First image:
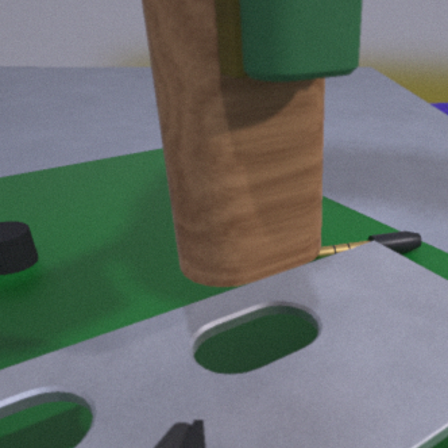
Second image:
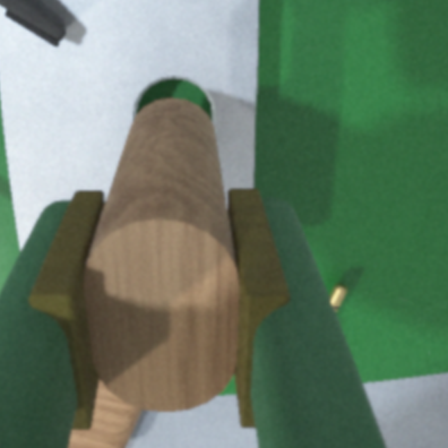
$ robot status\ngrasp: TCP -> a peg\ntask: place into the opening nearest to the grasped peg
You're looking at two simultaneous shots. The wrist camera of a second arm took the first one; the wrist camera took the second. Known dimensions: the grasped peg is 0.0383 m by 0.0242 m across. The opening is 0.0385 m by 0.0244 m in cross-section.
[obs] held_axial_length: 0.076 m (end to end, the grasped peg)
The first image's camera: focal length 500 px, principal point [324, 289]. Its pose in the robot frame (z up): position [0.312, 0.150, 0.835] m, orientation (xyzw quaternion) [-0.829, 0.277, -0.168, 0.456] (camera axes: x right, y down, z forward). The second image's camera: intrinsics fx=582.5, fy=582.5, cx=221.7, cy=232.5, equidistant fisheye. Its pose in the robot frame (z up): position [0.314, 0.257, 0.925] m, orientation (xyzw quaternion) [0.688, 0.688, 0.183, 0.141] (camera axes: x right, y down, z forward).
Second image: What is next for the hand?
It's lined up and straight, so slide it straight in.
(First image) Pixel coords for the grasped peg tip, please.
[253, 254]
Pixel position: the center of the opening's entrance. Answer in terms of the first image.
[257, 333]
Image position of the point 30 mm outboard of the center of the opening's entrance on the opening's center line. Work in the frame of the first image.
[252, 240]
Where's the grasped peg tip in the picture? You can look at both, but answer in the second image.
[172, 165]
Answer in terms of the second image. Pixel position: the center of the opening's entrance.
[174, 137]
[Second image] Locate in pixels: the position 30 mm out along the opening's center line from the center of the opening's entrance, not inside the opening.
[172, 170]
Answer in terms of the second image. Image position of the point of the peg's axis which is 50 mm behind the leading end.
[167, 250]
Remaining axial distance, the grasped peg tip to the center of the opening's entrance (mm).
26 mm
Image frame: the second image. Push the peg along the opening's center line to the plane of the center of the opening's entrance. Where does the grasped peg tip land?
[174, 137]
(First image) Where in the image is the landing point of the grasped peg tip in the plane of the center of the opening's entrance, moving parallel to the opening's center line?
[257, 333]
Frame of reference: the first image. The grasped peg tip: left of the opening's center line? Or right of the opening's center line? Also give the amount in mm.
0 mm
